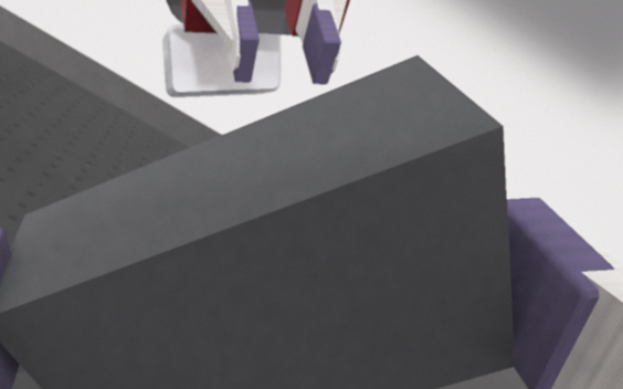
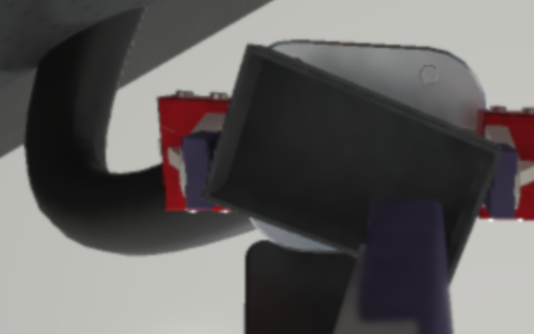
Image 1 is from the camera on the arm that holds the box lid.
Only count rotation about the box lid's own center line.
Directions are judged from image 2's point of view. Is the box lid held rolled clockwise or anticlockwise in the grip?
clockwise

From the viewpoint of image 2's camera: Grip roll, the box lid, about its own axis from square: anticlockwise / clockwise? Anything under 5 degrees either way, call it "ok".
clockwise

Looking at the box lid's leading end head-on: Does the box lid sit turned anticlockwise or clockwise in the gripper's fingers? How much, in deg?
clockwise, 20 degrees

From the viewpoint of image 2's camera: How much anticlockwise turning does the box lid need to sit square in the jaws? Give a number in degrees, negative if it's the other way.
20
